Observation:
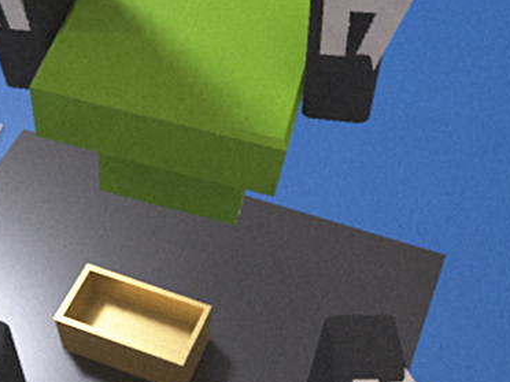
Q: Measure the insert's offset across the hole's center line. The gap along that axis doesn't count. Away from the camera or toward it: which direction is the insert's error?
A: Away from the camera.
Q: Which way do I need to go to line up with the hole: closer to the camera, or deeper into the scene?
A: Closer to the camera.
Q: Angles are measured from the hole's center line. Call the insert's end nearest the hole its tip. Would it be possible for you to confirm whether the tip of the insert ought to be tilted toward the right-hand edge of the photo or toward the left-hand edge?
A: It ought to be tilted toward the right-hand edge.
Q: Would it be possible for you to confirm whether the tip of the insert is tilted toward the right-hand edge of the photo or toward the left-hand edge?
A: It is tilted toward the left-hand edge.
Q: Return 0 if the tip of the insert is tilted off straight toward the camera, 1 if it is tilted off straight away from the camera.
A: 1
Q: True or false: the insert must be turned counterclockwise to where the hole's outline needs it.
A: False
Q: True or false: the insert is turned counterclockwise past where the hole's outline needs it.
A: True
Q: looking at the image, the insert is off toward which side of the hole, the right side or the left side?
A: the right side
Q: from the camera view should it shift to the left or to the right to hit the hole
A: to the left
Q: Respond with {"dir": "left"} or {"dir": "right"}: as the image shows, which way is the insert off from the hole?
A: {"dir": "right"}
